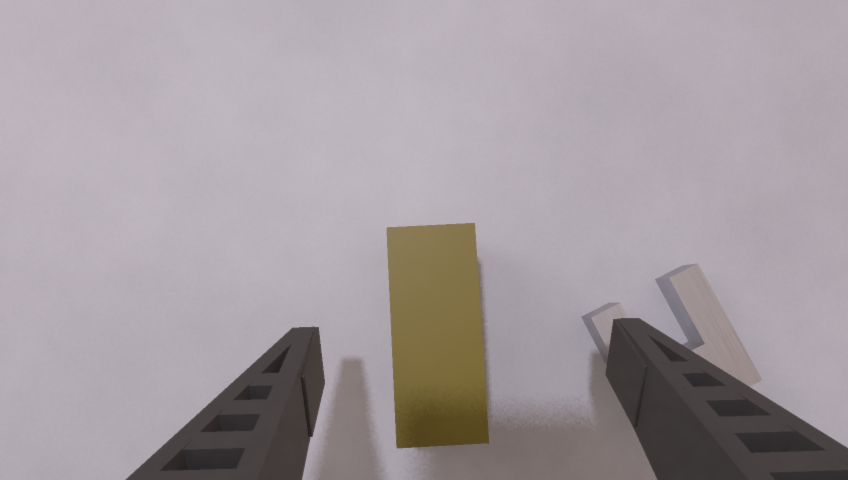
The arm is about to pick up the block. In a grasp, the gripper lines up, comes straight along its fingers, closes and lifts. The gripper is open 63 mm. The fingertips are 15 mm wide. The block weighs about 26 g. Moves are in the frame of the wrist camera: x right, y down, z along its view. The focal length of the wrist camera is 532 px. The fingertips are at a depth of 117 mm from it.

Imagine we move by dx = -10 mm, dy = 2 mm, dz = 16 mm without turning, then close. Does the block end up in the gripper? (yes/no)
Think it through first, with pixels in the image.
Open fingertips: (292, 349) and (544, 342)
Their height above the table: 16 mm
Way in: clear.
The fingers overlap it by 18 mm from their tips.
Width at the pads: 21 mm
Once gripped, the pads press on it head-on.
Weight: about 26 g
Center of mass: (434, 329)
The pads can hold that.
Answer: yes

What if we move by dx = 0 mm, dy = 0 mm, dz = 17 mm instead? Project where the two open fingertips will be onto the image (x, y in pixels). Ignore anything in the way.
(335, 340) and (585, 333)

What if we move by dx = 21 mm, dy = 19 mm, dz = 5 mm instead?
(418, 436) and (693, 428)
